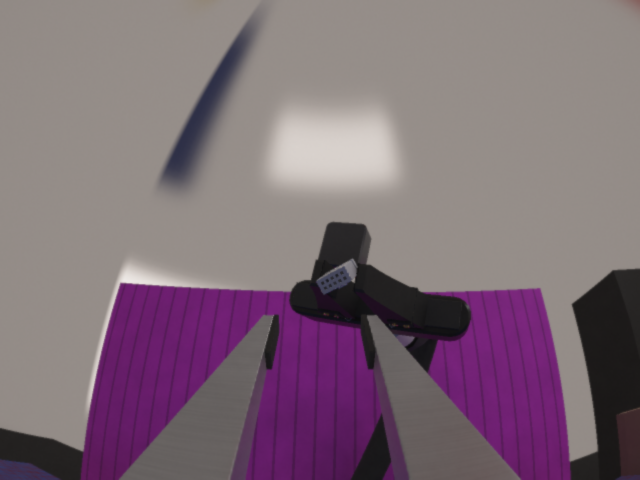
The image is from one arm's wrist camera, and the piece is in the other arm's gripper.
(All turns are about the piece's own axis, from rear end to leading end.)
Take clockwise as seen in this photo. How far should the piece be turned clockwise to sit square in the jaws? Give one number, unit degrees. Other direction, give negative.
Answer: 32
